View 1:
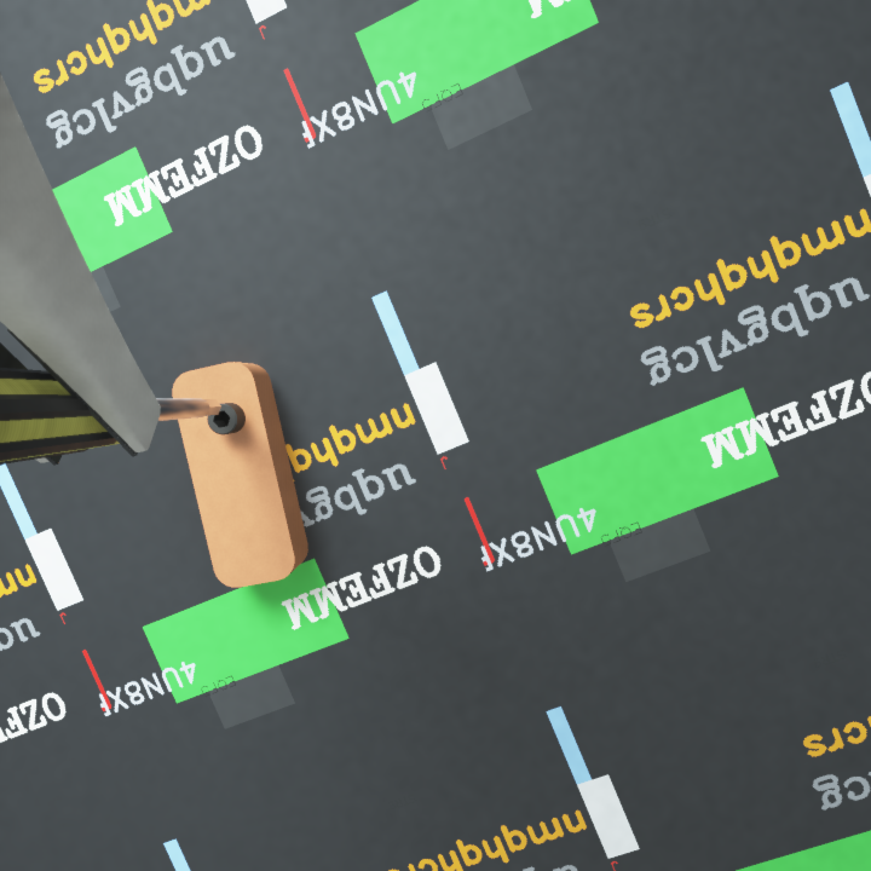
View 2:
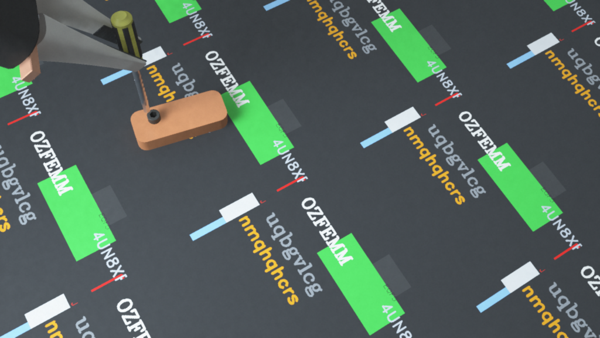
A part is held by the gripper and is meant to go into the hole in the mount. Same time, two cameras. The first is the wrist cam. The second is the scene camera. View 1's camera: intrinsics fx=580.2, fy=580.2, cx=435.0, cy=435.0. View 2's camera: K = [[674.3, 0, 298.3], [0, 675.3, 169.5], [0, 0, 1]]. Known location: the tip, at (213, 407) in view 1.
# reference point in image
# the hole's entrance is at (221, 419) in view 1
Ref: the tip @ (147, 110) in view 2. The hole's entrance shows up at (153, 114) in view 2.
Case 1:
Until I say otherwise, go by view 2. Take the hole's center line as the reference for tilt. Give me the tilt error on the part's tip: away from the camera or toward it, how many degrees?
Toward the camera, 6°
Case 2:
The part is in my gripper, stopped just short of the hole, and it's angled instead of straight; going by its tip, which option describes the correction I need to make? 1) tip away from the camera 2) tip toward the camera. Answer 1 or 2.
1
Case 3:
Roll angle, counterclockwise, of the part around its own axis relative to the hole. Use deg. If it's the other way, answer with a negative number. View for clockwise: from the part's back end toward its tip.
-5
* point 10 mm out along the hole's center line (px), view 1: (206, 421)
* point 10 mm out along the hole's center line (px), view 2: (151, 108)
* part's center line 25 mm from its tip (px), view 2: (141, 90)
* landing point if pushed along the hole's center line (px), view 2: (148, 114)
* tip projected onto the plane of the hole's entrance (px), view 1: (222, 406)
